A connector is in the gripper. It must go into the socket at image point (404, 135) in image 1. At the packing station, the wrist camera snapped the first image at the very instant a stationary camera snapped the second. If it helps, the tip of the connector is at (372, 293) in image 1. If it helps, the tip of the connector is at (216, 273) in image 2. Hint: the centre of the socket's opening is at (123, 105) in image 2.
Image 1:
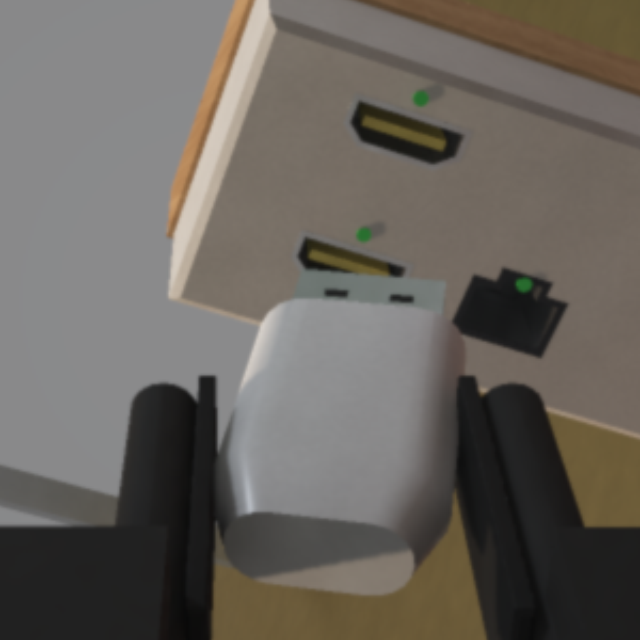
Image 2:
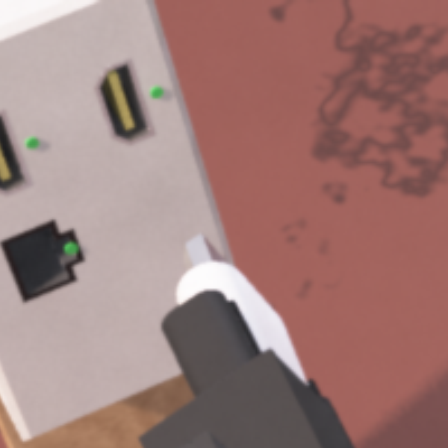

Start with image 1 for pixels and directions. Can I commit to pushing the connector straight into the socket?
No. Swing the connector's back end 12° to the right, pivoting on its tip. Roll it 19° clockwise, as seen from its back end. Shift the connector 7.8 mm to the right and 3.2 mm further from the camera. Then guide it straight in.
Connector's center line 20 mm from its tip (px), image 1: (347, 411)
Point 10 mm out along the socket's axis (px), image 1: (414, 164)
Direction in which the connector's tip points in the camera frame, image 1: [0.19, -0.50, 0.84]
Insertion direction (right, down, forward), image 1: [0.00, -0.46, 0.89]
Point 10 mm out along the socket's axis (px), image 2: (147, 146)
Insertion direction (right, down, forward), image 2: [-0.47, -0.71, 0.53]
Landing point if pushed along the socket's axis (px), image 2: (98, 69)
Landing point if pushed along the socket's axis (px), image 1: (339, 129)
